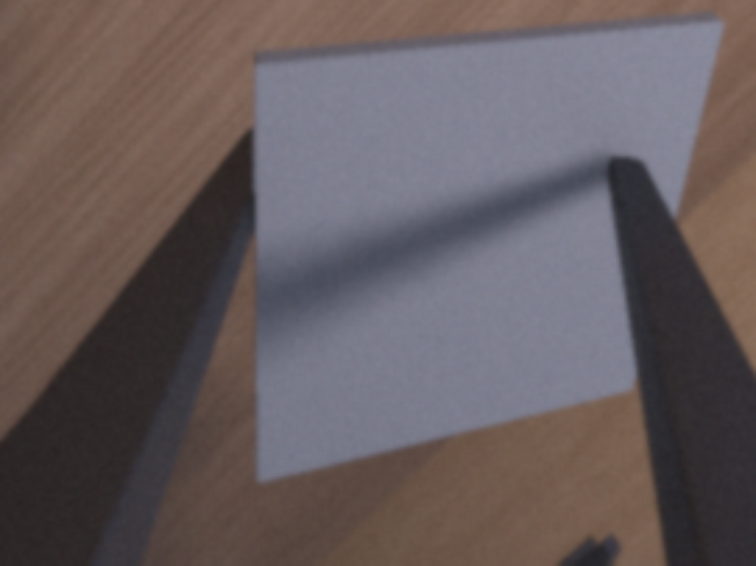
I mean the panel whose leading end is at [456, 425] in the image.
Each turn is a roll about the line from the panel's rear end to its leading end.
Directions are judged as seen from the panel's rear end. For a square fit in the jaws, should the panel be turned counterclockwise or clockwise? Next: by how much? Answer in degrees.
clockwise, 19°
